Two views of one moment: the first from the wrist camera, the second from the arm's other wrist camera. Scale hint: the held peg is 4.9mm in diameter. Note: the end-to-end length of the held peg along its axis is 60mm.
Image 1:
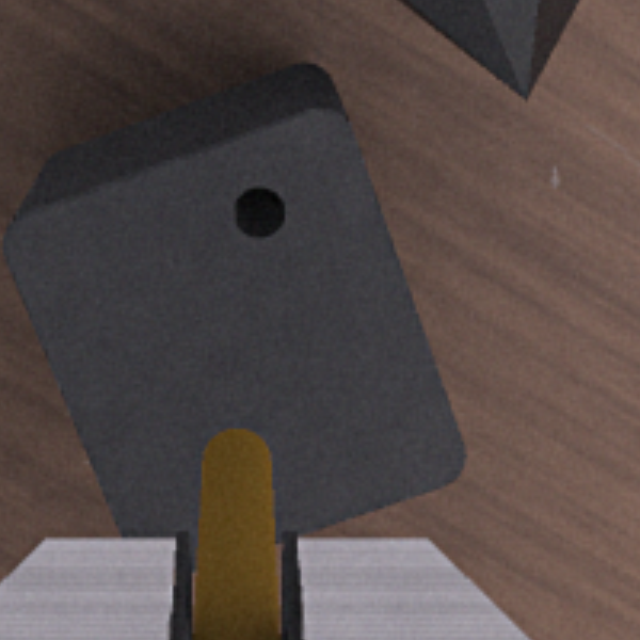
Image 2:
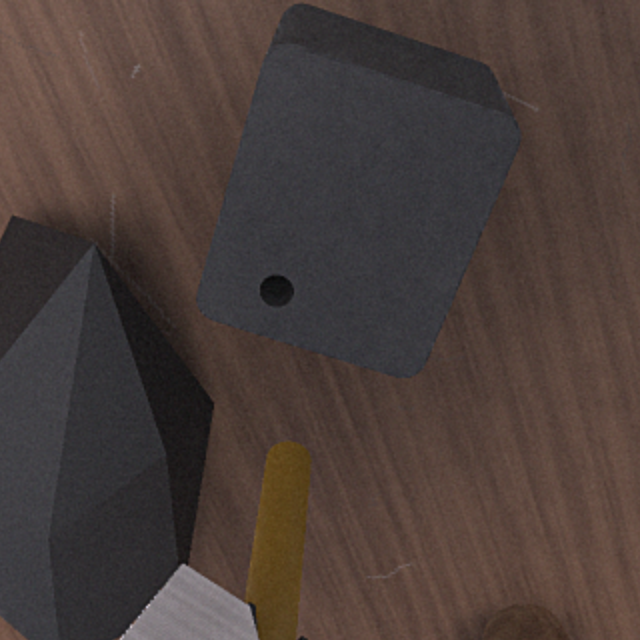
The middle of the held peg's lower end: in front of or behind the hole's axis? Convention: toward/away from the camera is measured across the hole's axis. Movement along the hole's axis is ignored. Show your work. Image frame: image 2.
Image 2: tip at (289, 457), hole at (276, 291)
Image 1: tip at (236, 457), hole at (259, 212)
Let g be the gap along the axis, d the offset away from image 2's camera, and s the offset to the right in image 2
s ≈ 4.9 mm
In image 2 it looks 17.2 mm out along the axis: 0.38 g + 0.92 d - 0.04 s = 17.2
In image 1 it looks 17.3 mm out along the axis: 0.21 g - 0.88 d + 0.43 s = 17.3
Solving: g = 55.5 mm, d = -4.0 mm
Answer: in front
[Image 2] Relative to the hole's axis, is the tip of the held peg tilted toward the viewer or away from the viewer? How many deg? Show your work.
If it were straight, the held peg would be seen about 31° from end-on
It's seen about 31° from end-on
Its rear end leans 31 - 31 = 0°
Answer: 0°
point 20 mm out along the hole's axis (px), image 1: (262, 259)
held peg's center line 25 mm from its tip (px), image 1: (236, 610)
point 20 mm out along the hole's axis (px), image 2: (266, 346)
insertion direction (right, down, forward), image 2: [0.09, -0.53, 0.84]
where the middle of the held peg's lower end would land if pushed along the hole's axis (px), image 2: (311, 271)
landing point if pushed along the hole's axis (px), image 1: (236, 268)
